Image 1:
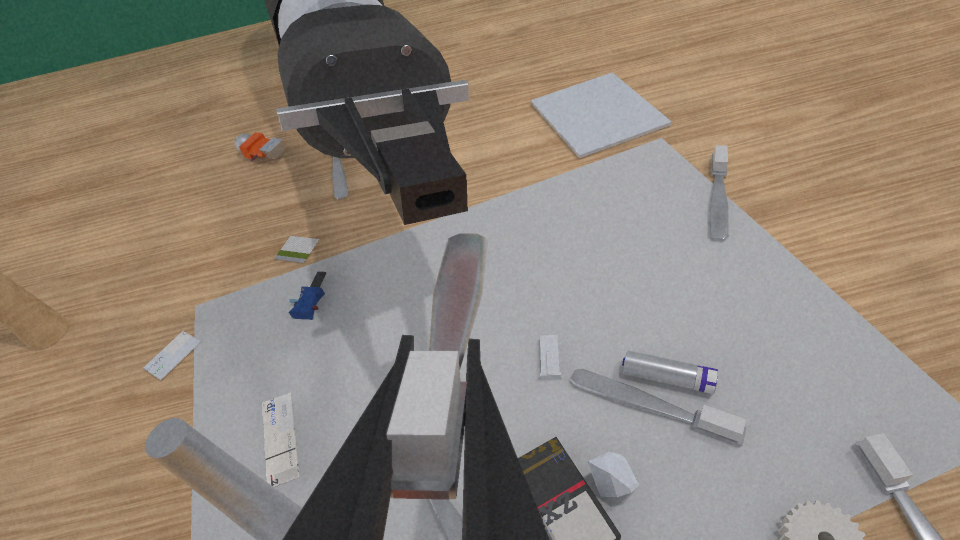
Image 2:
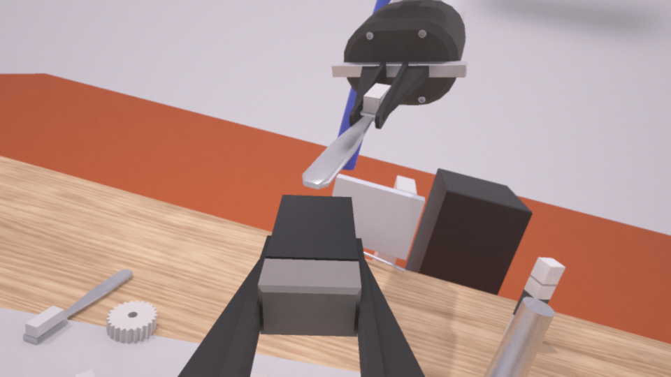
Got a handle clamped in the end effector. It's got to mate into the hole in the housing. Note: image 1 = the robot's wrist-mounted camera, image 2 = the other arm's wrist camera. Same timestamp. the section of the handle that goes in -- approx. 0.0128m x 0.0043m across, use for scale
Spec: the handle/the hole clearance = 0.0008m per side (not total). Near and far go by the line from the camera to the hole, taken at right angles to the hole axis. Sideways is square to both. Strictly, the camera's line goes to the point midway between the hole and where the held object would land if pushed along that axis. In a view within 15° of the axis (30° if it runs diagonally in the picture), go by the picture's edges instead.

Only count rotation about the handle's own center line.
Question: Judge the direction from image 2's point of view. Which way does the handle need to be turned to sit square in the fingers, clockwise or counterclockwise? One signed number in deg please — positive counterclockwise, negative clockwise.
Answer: 6.8

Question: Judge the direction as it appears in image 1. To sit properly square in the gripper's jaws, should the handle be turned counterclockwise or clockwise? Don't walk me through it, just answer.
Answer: Clockwise

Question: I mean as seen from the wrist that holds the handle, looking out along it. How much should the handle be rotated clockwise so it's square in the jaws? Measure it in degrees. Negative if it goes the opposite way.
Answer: 6.8
